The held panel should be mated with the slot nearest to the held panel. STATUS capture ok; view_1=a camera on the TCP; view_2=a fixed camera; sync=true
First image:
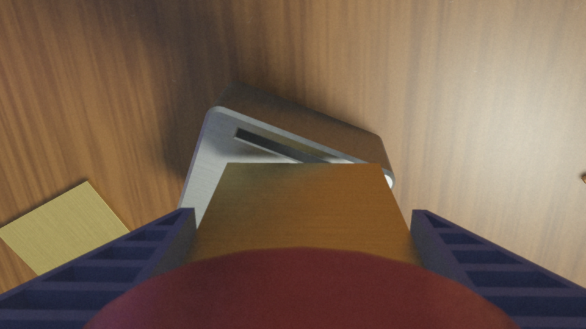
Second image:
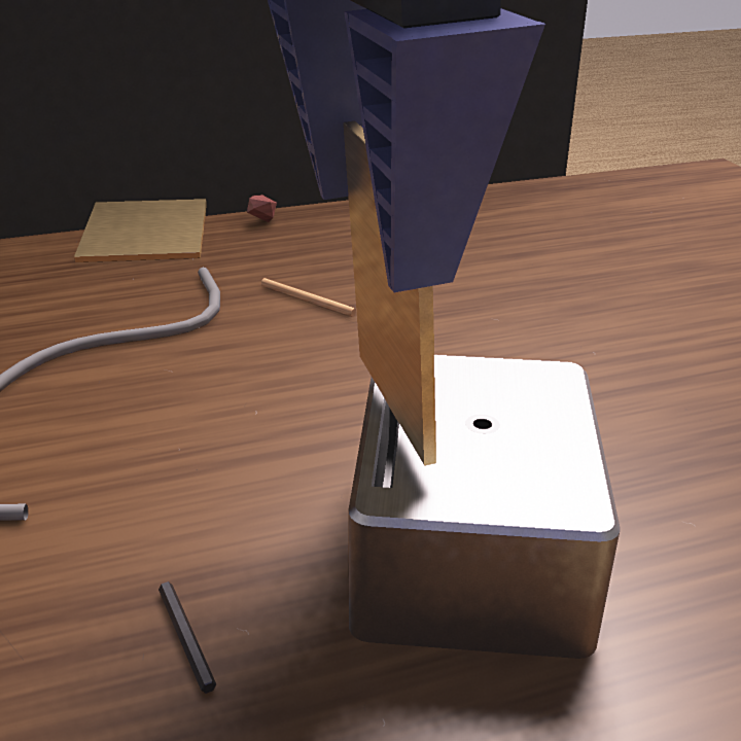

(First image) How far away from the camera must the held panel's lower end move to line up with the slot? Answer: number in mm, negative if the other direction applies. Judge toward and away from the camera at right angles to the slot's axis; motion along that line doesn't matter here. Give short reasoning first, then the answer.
The first image: leading end at (303, 166), slot at (307, 159)
The second image: leading end at (394, 405), slot at (390, 418)
Let g be the gap along the axis, d the offset away from the first image's camera, and s the offset to the right in the first image
s ≈ -1.4 mm
In the first image it looks 3.1 mm out along the axis: 0.42 g + 0.91 d + 0.01 s = 3.1
In the second image it looks 3.9 mm out along the axis: 0.83 g + 0.14 d + 0.55 s = 3.9
Solving: g = 5.5 mm, d = 0.9 mm
Final answer: -0.9
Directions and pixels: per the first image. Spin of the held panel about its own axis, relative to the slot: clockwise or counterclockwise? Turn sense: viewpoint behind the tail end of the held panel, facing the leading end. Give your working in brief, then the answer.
Across its leading end, its midline runs from (227, 166) to (379, 167)
Matched to the slot, that would run from (231, 140) to (371, 192)
So it's rolled about 21° counterclockwise
Final answer: Counterclockwise
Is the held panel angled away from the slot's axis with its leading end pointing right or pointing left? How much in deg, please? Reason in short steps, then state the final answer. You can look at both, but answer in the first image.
Leading end at (303, 166)
50 mm back along its center line: (302, 227)
If it were straight, that would be at (297, 235)
The difference has a component of 5.0 px right
At about 3.18 px/mm, that's 5.0 / 3.18 = 1.6 mm
Its tail end leans asin(1.6 / 50) = 2° that way, so its leading end points left
Final answer: 2° left
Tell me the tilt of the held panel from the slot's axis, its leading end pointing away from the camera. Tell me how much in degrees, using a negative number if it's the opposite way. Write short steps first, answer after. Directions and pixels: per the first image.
Leading end at (303, 166)
50 mm back along its center line: (302, 227)
If it were straight, that would be at (297, 235)
The difference has a component of 8.1 px closer to the camera
At about 2.65 px/mm, that's 8.1 / 2.65 = 3.1 mm
Its tail end leans asin(3.1 / 50) = 4° that way, so its leading end points farther from the camera
Final answer: +4
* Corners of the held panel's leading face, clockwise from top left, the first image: (227, 162), (379, 163), (378, 171), (227, 170)
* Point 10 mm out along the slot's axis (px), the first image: (306, 169)
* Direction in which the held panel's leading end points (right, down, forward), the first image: [0.02, -0.38, 0.93]
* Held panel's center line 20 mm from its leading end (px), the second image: (391, 346)
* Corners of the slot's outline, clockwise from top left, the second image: (390, 363), (404, 364), (390, 486), (373, 484)
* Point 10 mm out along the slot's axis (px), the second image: (391, 390)
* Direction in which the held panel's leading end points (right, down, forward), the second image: [0.06, 0.86, 0.51]
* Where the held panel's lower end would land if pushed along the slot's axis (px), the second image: (394, 420)
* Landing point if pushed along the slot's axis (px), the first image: (303, 161)
